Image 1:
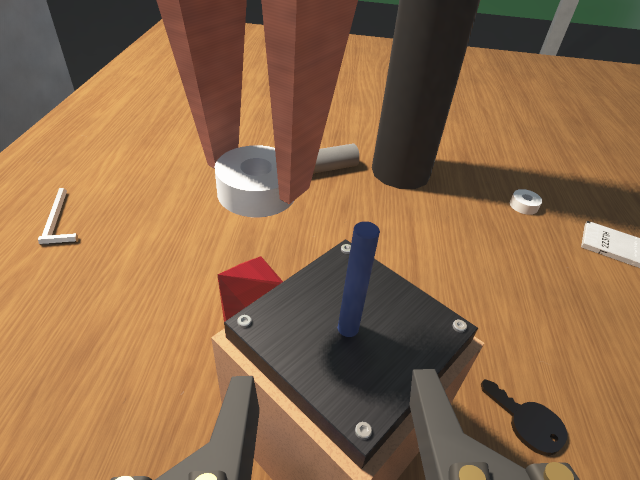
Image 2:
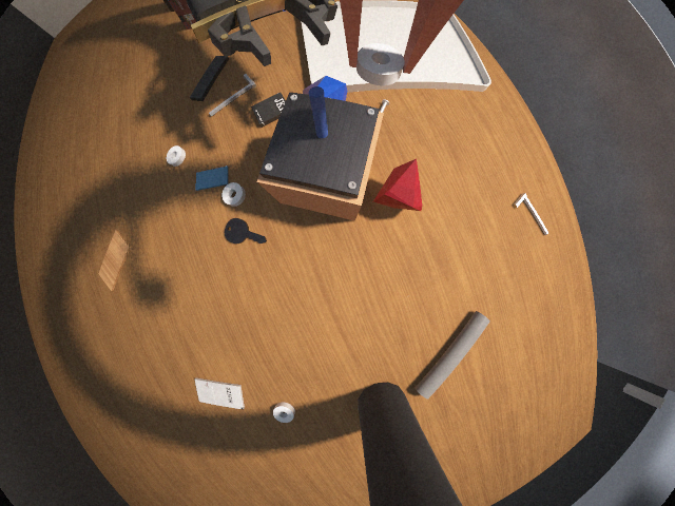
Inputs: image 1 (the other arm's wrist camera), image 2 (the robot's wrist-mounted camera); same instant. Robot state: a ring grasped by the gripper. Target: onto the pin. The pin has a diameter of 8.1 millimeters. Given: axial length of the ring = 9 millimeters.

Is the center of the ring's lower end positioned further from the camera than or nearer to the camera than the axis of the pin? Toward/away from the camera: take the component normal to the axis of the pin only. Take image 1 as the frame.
Further
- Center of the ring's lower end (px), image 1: (257,193)
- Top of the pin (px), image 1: (367,228)
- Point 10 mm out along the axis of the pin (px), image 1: (371,202)
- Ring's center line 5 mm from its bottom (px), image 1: (256,179)
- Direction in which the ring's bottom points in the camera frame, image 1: [-0.07, 0.73, 0.68]
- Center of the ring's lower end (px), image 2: (378,69)
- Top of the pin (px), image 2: (316,91)
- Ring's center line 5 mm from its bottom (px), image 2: (379,63)
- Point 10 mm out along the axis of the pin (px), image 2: (314,80)
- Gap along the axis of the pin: 6.4 mm
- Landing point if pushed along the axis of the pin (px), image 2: (377,76)
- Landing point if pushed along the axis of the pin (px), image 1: (257,209)
